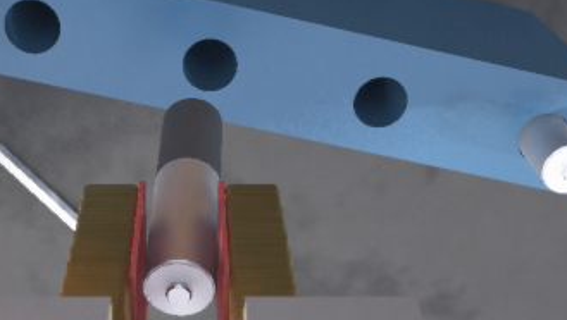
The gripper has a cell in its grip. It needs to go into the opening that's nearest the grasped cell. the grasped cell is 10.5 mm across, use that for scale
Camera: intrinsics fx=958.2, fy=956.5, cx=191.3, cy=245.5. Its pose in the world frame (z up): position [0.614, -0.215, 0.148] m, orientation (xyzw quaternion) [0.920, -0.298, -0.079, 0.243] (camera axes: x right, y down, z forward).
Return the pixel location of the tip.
[192, 122]

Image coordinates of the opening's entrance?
[209, 65]

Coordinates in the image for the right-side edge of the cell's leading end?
[221, 122]

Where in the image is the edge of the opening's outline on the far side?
[210, 91]

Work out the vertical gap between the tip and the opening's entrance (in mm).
27.9

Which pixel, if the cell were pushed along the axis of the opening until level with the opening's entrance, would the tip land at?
[192, 69]

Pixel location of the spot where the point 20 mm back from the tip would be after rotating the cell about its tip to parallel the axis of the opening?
[192, 171]

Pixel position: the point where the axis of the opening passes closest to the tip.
[212, 118]

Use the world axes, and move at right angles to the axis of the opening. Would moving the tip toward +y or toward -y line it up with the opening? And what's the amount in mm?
1.3 mm -y

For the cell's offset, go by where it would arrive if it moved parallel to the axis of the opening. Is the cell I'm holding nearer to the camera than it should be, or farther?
It's farther than it should be.

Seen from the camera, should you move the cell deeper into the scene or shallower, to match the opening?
Shallower

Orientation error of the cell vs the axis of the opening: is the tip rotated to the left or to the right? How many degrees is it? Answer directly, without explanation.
3 degrees right

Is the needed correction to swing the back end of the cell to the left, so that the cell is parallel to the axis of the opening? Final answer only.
no

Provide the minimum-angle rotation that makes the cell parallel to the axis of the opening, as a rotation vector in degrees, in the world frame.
[-6, 8, 0]

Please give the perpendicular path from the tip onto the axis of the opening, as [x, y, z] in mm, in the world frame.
[3.4, -1.3, 0.0]

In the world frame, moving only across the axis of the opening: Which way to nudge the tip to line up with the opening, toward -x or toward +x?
+x

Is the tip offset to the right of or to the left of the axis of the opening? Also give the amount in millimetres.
3.5 mm left

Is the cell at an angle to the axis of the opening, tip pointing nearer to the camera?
yes

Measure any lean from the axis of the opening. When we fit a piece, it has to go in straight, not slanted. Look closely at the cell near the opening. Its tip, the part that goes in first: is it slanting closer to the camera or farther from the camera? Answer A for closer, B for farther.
A
